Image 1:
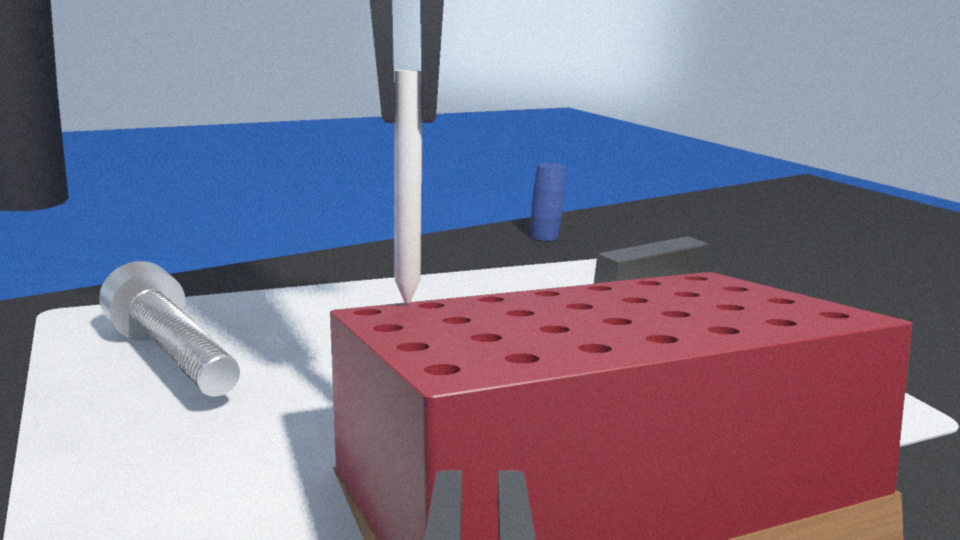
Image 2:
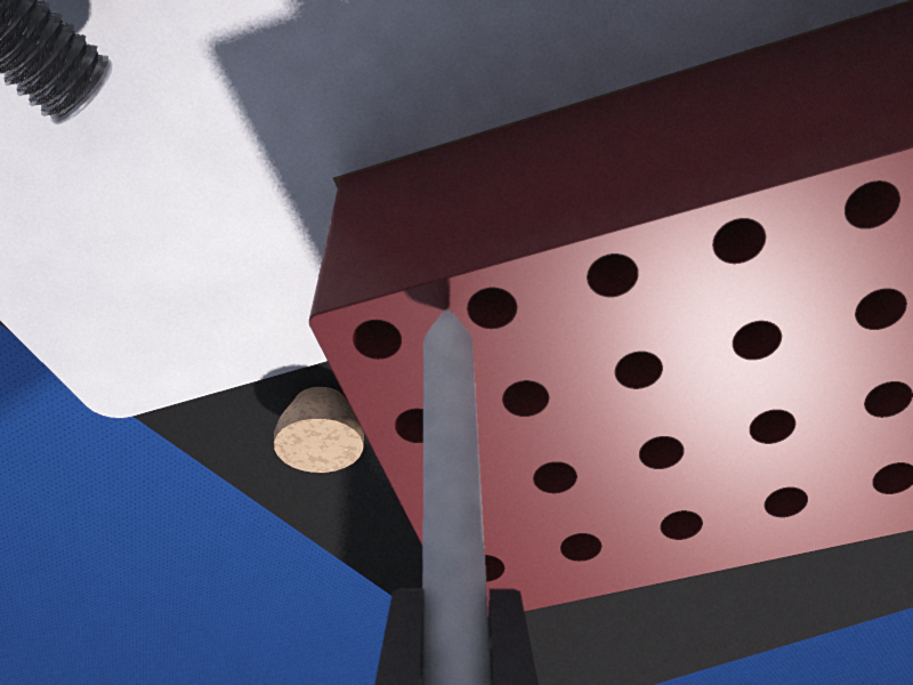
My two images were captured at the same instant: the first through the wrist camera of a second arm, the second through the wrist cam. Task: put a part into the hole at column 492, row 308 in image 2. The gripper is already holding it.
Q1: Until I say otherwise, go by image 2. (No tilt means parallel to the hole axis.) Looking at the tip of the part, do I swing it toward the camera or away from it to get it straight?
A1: Away
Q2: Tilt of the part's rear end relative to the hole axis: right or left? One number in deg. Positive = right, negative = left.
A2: 1
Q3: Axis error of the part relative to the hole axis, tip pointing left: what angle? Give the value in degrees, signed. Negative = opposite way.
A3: 1
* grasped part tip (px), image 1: (407, 302)
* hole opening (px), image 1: (431, 305)
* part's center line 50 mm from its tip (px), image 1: (407, 177)
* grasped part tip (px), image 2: (447, 314)
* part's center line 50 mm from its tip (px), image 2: (452, 496)
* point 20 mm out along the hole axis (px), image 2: (495, 364)
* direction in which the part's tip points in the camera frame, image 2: [-0.02, -0.66, 0.75]
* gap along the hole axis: 2 mm
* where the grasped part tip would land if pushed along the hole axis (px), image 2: (447, 309)
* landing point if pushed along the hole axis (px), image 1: (407, 306)
